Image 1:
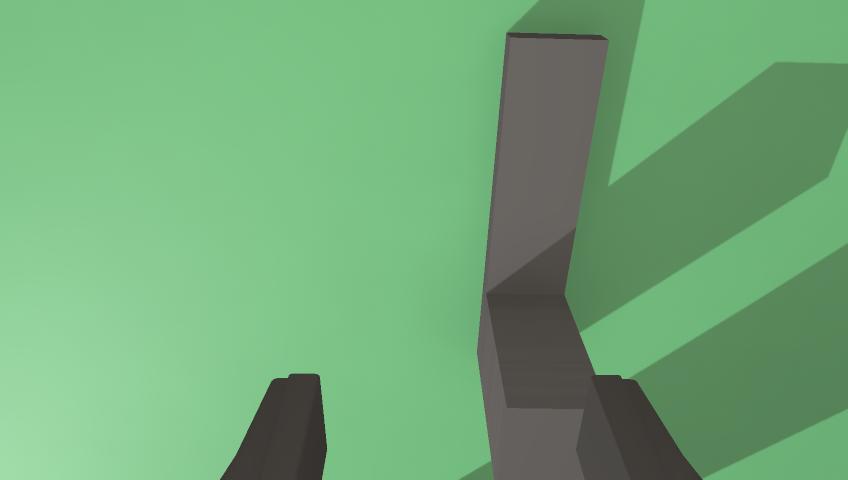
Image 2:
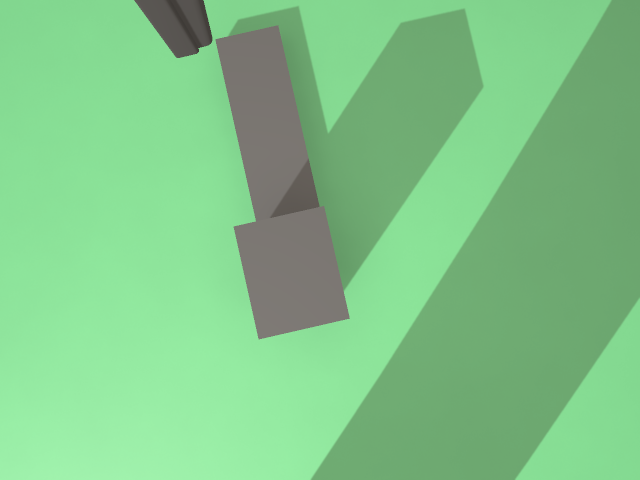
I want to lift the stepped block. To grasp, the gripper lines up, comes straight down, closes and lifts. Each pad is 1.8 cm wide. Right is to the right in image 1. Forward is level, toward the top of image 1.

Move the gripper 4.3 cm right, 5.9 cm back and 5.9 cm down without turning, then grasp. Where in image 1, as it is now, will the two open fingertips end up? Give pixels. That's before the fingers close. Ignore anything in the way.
(490, 407) and (640, 407)

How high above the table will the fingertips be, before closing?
6.3 cm

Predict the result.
It's held firmly, and lifts cleanly.

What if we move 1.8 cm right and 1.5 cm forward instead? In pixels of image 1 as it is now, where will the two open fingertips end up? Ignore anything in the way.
(415, 353) and (690, 354)

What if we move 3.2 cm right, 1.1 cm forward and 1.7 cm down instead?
(479, 314) and (716, 315)

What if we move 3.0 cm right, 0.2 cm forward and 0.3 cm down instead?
(474, 390) and (727, 391)
